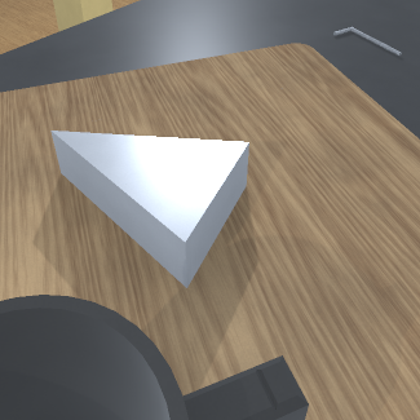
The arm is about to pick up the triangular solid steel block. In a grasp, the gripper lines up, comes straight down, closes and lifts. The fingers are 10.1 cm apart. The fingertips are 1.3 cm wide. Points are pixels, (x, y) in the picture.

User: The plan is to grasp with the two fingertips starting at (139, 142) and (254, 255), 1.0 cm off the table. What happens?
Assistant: It slips out of the fingers as they lift.
